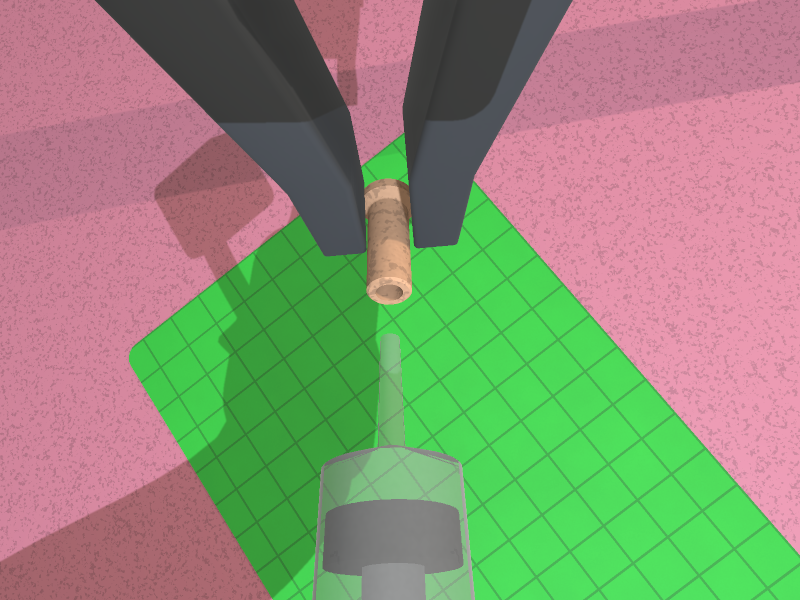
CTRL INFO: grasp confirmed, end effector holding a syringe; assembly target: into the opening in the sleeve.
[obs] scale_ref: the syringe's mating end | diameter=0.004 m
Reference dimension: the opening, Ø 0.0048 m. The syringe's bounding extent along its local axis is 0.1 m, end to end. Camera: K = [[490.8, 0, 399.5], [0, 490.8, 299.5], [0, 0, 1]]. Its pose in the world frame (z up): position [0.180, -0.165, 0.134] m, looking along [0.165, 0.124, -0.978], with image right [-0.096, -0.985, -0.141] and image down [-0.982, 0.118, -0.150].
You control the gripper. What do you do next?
It's lined up and straight, so slide it straight in.

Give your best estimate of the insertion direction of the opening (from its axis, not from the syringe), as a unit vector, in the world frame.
[0.90, 0.00, -0.44]

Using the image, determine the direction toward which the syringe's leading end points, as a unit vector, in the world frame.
[0.90, 0.00, -0.44]

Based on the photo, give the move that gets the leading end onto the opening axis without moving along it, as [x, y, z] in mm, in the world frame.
[0.0, 0.0, 0.0]

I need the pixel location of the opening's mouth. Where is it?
(389, 292)

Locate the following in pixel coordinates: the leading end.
(390, 338)

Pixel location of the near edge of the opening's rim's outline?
(389, 284)

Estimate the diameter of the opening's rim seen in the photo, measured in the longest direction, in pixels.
27 px

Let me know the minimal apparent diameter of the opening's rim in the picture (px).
16 px

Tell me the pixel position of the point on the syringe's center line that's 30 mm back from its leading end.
(392, 540)

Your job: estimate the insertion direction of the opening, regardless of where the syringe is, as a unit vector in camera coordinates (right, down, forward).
[-0.02, -0.81, 0.58]

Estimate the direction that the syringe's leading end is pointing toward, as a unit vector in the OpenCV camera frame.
[-0.02, -0.81, 0.58]

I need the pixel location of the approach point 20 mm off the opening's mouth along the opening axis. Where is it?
(390, 400)

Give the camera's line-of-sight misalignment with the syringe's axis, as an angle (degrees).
59°

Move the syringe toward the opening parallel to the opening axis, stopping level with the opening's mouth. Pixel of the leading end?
(389, 292)
